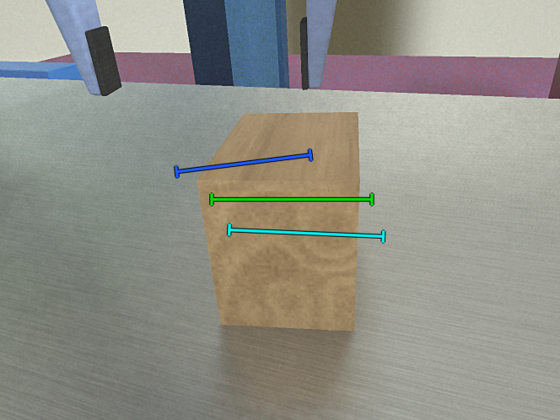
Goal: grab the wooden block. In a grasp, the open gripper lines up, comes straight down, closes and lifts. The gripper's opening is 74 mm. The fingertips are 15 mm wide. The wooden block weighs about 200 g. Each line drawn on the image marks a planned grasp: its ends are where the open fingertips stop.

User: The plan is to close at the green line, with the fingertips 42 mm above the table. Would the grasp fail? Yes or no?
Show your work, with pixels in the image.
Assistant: Open fingertips: (211, 199) and (371, 199)
Way in: clear.
The fingers overlap it by 27 mm from their tips.
Width at the pads: 58 mm
Once gripped, the pads press on it head-on.
Weight: about 200 g
Center of mass: (293, 211), 3 mm horizontally from the middle of where it's gripped
The pads can hold that.
Answer: No
